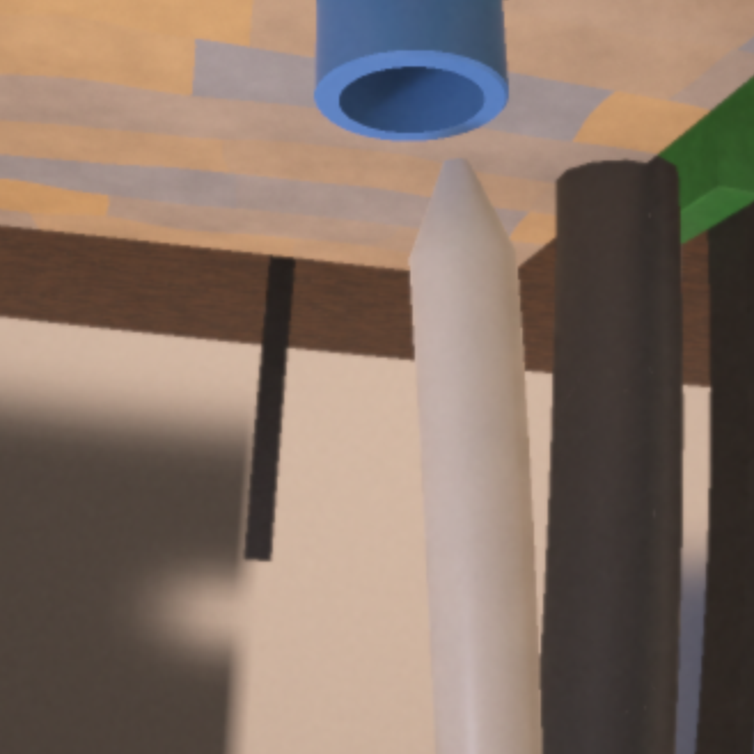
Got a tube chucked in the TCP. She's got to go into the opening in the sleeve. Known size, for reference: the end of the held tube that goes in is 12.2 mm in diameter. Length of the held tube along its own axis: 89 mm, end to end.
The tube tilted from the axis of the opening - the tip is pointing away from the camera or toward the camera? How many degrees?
toward, 8°

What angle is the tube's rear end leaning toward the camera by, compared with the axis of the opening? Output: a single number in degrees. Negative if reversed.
-8

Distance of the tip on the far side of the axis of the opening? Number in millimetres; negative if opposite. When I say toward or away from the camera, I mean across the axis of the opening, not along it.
9.4

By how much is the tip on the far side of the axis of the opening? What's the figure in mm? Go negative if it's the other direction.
9.4

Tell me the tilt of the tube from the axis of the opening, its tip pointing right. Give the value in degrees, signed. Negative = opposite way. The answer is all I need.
-2

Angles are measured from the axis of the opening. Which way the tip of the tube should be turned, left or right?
It should be turned to the right.

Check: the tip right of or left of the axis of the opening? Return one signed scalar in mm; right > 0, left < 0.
4.8

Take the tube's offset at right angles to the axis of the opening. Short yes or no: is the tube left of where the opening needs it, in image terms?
No
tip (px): (456,162)
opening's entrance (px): (411,101)
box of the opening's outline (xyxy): [339, 66, 484, 132]
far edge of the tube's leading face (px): (456,165)
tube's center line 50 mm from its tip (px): (482,601)
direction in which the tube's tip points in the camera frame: [-0.05, -0.99, 0.14]
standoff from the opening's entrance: 3.1 mm
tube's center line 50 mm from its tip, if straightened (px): (466,608)
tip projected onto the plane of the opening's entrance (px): (455,137)
